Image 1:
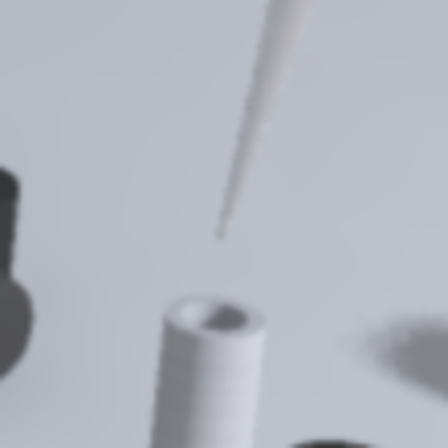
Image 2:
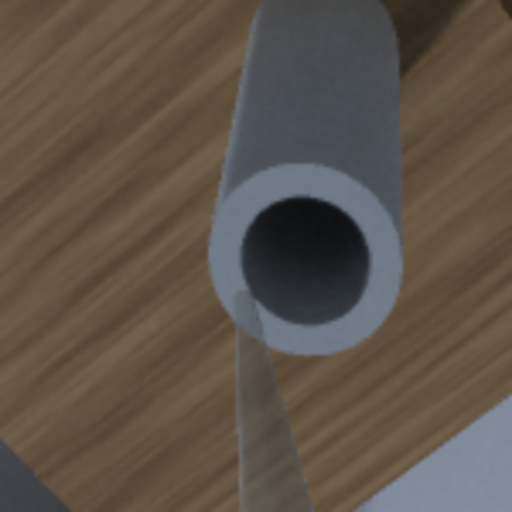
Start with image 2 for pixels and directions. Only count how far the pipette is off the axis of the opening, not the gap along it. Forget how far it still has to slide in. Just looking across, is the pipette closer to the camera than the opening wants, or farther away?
closer

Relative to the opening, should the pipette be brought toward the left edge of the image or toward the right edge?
It should be brought toward the right edge.

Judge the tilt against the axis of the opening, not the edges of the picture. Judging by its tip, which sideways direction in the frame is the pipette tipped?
Left

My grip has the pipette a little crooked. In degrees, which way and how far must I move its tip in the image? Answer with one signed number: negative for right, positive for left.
-9°

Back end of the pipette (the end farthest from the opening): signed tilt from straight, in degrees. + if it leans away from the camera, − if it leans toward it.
13°

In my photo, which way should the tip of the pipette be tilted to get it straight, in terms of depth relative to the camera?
Away from the camera

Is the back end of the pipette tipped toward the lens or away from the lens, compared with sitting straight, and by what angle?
Away from the lens, 13°
